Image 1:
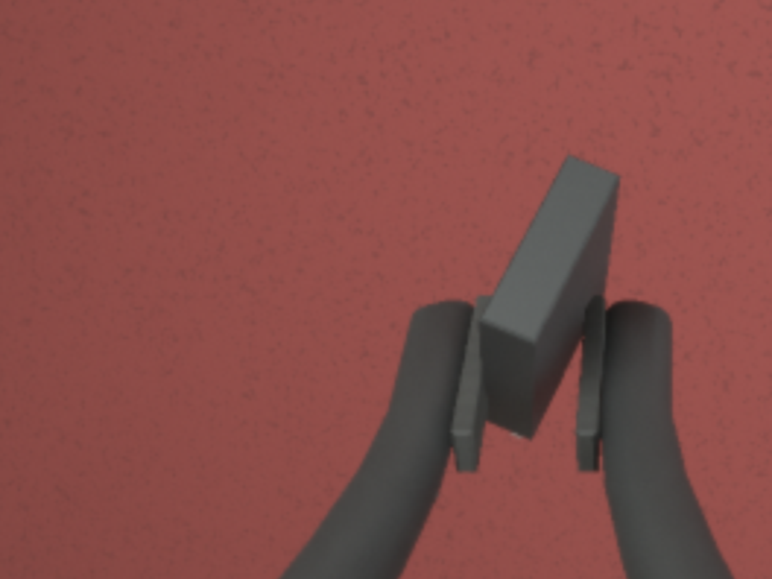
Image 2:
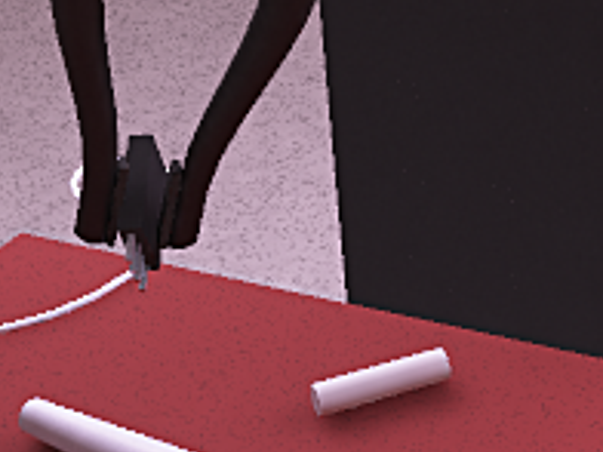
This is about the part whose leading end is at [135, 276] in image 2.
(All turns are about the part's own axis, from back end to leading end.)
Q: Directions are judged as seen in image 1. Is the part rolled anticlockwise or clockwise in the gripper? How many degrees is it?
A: 22° clockwise
